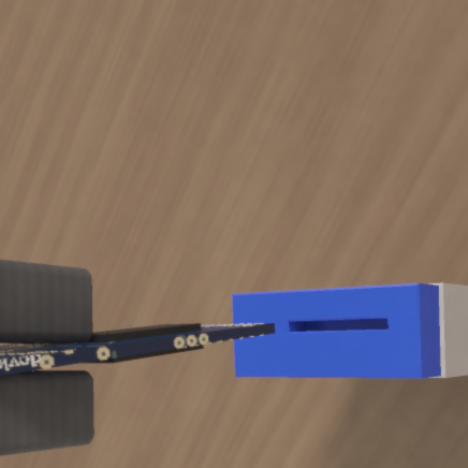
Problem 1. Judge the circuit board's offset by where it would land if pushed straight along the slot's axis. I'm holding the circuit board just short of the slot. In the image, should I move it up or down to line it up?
up
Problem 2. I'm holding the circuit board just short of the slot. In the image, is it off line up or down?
down
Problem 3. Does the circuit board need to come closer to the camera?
No.
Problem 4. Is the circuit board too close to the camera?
Yes.
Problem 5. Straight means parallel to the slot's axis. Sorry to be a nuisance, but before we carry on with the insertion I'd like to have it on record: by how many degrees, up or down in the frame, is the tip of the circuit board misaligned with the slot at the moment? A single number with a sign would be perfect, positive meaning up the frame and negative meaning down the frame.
+6°
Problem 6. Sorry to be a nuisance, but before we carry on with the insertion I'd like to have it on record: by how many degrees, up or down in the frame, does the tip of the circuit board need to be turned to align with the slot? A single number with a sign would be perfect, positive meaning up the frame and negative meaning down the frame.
-6°
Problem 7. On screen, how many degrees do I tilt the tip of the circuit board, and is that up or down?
6°, down
